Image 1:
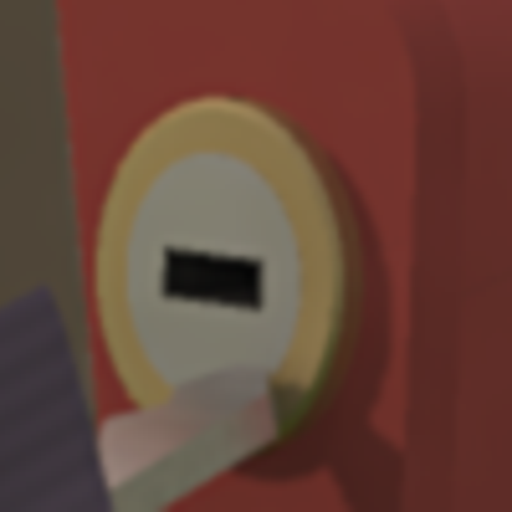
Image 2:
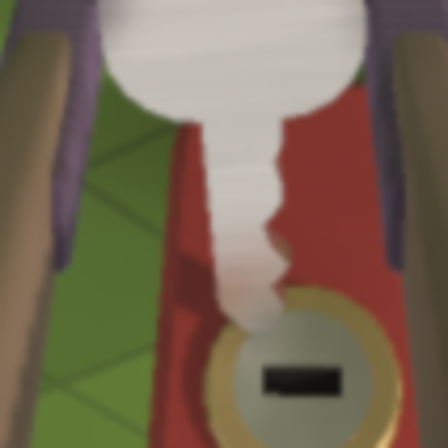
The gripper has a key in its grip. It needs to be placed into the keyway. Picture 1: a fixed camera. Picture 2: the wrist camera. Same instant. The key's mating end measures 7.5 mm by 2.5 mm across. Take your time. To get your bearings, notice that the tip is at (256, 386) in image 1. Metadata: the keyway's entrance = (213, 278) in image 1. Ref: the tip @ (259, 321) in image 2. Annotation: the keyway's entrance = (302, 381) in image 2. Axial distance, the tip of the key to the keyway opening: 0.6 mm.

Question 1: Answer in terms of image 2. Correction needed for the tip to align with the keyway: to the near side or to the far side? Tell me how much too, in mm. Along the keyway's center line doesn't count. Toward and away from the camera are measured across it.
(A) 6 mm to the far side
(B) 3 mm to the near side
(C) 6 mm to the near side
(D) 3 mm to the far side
C
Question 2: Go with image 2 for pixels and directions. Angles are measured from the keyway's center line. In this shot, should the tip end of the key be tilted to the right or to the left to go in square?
It should be tilted to the left.
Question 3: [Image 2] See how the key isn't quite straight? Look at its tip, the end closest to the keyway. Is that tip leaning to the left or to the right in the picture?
Right
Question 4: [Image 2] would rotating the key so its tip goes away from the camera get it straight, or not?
yes
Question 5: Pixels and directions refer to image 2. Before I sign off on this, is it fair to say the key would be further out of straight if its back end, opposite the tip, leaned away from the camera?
Yes
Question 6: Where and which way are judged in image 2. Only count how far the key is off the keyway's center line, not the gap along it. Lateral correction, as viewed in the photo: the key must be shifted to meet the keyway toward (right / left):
Right
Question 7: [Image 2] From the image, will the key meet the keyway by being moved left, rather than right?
No
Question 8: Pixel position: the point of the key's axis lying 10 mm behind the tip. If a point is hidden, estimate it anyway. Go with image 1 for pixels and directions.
(131, 464)
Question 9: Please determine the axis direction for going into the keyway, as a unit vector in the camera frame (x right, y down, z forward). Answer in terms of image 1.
[0.64, 0.04, 0.77]
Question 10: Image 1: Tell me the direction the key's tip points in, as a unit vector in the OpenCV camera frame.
[0.57, -0.29, 0.77]
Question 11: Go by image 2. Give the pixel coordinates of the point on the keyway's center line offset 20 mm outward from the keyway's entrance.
(300, 271)
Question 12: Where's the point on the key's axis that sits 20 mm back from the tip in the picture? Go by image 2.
(245, 151)
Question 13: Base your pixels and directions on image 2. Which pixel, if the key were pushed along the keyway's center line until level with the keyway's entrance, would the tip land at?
(259, 324)
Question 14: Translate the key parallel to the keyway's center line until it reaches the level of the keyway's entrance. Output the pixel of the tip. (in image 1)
(264, 385)
